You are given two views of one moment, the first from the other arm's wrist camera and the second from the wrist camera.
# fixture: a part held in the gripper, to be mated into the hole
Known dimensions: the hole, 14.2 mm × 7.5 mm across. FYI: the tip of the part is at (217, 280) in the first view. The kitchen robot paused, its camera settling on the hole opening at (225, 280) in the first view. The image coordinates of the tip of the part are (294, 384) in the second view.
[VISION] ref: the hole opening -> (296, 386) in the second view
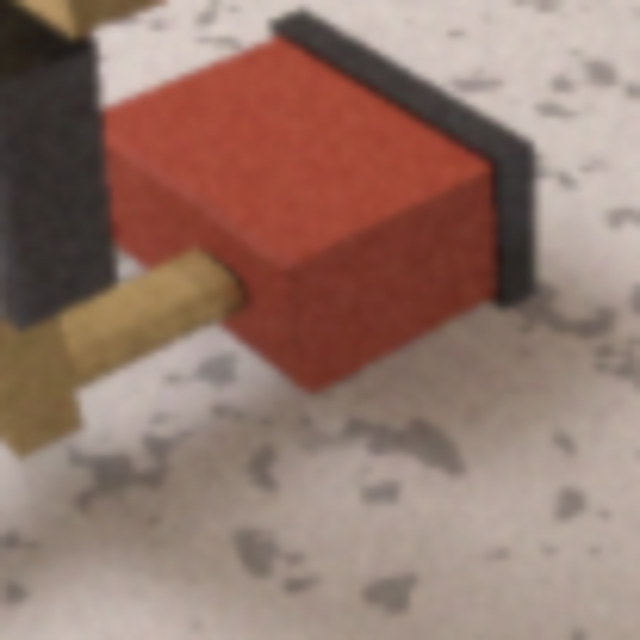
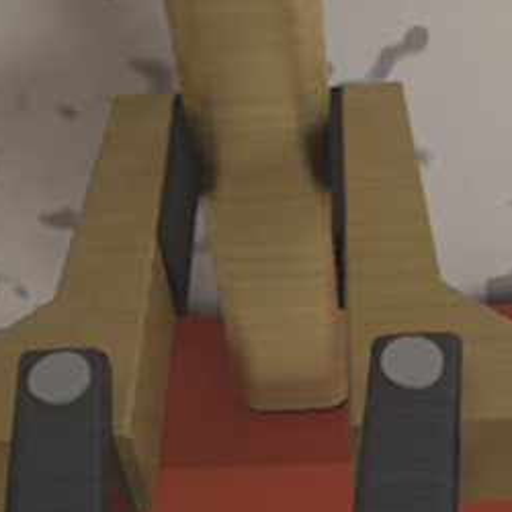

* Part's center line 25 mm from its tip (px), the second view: (275, 242)
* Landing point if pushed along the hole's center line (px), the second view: (295, 392)

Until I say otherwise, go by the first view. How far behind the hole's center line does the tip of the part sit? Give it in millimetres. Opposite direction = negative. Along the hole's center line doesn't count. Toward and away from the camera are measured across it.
-1

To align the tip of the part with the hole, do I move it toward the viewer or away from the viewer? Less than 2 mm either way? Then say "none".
none
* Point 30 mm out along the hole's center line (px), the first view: (60, 360)

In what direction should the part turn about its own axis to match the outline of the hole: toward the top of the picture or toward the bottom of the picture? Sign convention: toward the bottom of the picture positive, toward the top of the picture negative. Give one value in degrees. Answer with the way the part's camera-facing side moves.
1

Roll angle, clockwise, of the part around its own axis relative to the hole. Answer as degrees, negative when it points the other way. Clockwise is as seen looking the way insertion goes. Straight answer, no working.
-1
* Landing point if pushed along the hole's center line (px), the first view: (225, 276)
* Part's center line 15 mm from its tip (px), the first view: (136, 319)
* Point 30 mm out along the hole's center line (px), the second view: (273, 214)
